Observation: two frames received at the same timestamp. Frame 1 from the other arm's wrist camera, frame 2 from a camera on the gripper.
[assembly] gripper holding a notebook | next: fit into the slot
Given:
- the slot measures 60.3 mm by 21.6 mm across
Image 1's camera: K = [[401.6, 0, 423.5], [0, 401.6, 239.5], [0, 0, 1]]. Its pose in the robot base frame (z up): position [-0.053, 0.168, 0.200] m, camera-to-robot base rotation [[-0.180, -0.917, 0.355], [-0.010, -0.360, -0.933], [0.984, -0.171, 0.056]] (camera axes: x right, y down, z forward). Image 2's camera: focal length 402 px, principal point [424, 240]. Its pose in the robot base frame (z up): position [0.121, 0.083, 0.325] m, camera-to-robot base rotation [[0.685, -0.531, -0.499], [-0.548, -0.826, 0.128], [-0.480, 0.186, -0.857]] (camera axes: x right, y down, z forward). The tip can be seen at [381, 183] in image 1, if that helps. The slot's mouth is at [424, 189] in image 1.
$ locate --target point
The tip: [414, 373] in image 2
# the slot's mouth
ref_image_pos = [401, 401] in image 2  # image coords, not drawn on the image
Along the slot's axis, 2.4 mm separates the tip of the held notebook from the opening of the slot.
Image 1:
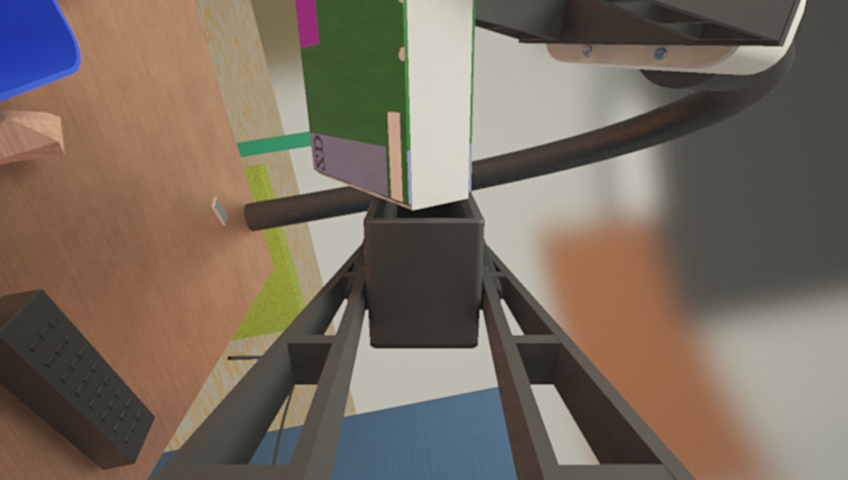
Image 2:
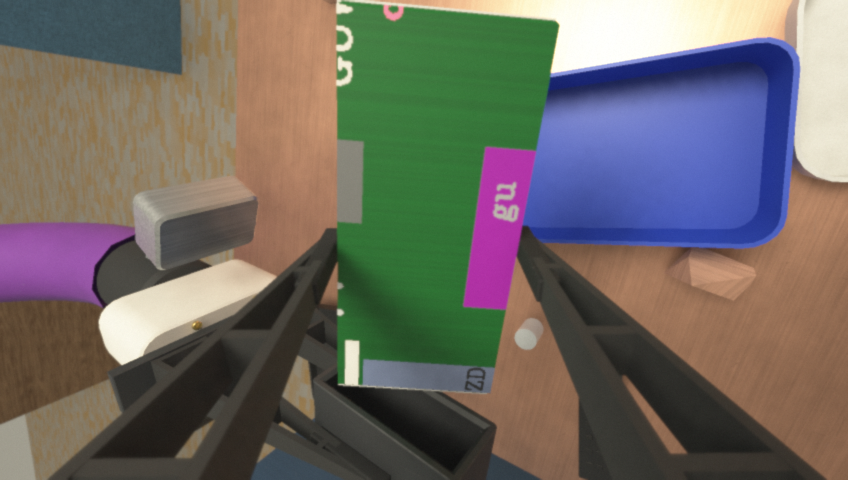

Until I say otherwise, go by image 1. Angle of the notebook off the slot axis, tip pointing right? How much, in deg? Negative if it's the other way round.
1
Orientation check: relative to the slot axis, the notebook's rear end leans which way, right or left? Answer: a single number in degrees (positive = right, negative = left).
-1
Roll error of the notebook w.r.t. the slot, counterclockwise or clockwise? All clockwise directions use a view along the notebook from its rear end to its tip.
counterclockwise
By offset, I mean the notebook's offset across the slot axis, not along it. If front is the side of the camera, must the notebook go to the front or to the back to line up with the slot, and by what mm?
To the back, 2.8 mm.
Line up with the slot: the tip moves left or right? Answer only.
right
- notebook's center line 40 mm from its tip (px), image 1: [373, 37]
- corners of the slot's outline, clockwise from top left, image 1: [395, 171], [452, 171], [468, 216], [379, 216]
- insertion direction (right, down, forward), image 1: [0.00, 0.94, 0.34]
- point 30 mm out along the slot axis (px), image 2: [405, 337]
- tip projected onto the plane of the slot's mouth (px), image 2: [414, 378]
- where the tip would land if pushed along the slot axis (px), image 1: [381, 191]
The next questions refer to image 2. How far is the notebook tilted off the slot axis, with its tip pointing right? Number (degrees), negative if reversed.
0
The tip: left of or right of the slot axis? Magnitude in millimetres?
right, 4.5 mm
